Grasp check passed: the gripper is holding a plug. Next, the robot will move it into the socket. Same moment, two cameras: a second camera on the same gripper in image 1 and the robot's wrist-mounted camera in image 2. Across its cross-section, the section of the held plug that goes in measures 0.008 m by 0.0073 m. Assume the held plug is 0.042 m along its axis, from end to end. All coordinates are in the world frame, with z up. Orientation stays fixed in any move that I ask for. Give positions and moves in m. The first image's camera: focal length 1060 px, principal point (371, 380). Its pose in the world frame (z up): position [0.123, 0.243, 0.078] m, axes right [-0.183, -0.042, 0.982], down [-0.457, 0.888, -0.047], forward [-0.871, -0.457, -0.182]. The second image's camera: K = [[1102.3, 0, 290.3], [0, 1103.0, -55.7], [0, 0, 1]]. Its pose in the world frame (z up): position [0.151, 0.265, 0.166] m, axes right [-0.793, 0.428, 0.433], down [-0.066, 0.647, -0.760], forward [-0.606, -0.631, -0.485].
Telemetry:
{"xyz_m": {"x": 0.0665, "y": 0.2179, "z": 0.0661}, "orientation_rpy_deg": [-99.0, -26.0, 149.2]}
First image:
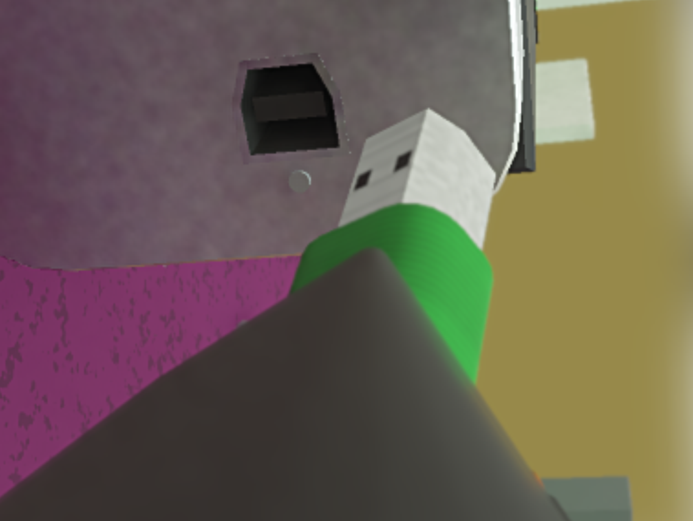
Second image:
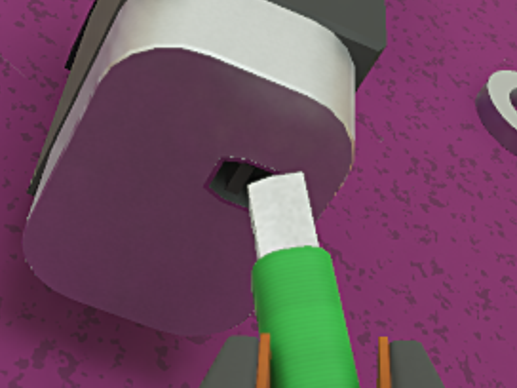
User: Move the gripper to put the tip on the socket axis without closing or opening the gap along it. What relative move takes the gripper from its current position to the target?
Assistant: {"x": 0.0006, "y": -0.0003, "z": -0.0134}
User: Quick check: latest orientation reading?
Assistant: [-99.0, -26.0, 149.2]
